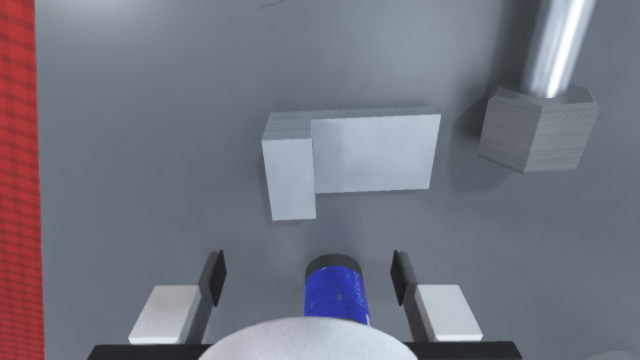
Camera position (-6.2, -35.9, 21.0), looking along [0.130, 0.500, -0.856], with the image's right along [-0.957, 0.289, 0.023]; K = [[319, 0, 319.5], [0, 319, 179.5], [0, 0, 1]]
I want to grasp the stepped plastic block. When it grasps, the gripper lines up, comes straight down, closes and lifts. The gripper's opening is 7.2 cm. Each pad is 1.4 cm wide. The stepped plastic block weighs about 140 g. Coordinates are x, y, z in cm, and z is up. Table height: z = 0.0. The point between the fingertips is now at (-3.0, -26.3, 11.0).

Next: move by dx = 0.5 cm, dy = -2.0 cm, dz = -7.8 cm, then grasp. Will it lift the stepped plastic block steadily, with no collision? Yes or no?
Yes
